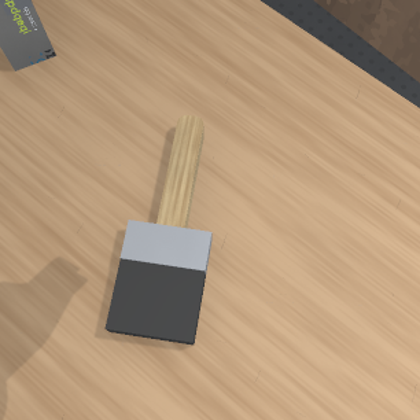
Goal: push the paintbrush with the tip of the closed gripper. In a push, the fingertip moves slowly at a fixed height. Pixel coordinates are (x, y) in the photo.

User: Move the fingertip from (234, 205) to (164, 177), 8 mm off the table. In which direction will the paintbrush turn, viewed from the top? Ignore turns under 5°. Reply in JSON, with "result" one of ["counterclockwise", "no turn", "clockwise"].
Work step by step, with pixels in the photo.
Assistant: In the photo, it goes mostly left.
The center of mass is at (168, 243).
The push's line passes above the center of mass.
Pushing left, above the center of mass, turns it counterclockwise.
Answer: {"result": "counterclockwise"}
